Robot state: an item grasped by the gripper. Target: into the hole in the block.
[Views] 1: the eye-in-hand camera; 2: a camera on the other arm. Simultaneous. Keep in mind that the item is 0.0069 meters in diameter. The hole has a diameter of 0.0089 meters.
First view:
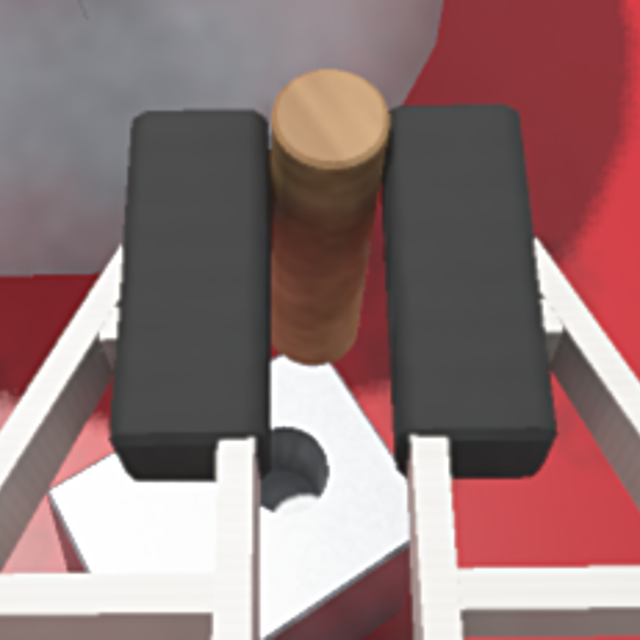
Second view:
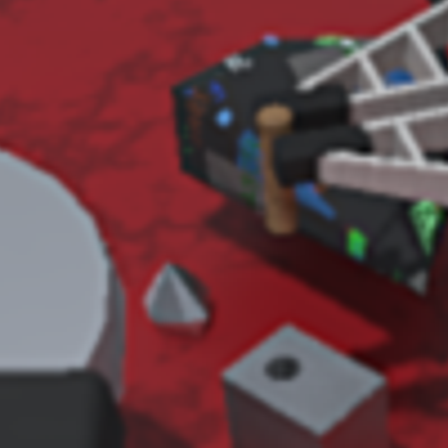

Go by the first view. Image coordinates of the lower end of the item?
(312, 324)
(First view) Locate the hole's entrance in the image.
(285, 469)
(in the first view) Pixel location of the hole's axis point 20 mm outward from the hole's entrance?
(296, 394)
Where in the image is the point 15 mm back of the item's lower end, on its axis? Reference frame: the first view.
(320, 229)
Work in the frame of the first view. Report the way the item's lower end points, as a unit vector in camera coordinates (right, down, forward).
[-0.02, 0.62, 0.78]
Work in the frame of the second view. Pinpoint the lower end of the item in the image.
(283, 224)
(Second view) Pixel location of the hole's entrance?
(283, 368)
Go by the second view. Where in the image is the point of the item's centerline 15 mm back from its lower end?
(278, 169)
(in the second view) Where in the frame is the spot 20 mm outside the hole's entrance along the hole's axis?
(276, 304)
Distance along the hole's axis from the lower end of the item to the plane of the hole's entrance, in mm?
42.0 mm
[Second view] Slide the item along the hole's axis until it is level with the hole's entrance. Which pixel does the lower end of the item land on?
(296, 365)
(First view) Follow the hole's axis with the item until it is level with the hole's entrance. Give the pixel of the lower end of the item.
(284, 501)
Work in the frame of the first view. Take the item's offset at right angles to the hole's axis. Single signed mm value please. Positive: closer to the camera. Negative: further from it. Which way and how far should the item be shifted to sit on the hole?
-3.1
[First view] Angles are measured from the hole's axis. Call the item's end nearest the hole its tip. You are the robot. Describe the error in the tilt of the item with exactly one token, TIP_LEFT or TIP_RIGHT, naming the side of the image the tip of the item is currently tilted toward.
TIP_RIGHT
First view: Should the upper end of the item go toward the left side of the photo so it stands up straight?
No
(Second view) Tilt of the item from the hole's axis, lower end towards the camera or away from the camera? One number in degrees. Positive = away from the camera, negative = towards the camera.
2
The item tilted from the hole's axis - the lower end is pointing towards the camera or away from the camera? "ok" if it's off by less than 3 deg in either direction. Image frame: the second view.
ok
